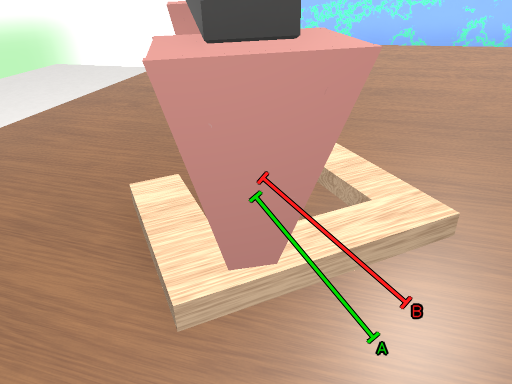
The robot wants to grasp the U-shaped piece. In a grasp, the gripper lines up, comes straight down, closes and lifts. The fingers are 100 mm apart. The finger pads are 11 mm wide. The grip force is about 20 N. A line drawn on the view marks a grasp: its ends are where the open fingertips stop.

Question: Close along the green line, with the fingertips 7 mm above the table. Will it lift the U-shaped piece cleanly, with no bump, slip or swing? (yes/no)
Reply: yes

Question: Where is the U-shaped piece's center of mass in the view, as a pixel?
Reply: (289, 217)
